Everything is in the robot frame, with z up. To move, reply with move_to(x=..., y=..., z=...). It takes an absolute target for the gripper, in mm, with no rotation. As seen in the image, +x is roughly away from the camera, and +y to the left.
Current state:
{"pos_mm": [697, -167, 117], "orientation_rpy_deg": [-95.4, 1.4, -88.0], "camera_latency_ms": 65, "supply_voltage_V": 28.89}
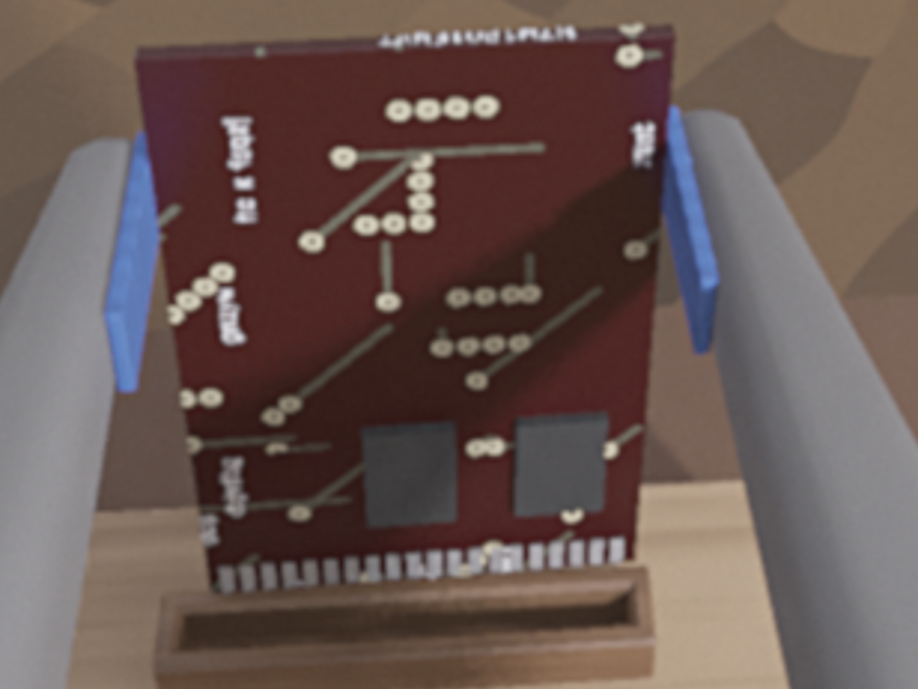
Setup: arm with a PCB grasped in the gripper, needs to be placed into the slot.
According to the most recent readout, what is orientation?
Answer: [-95.4, 1.4, -88.0]
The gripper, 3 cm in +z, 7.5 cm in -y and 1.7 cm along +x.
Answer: move_to(x=714, y=-242, z=147)
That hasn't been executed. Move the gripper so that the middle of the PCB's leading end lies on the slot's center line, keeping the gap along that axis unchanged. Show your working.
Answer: Now at [697, -167, 117]
Move by [-4, 2, 0]
x: 697 - 4 = 693
y: -167 + 2 = -165
z: 117 + 0 = 117
Answer: move_to(x=693, y=-165, z=117)
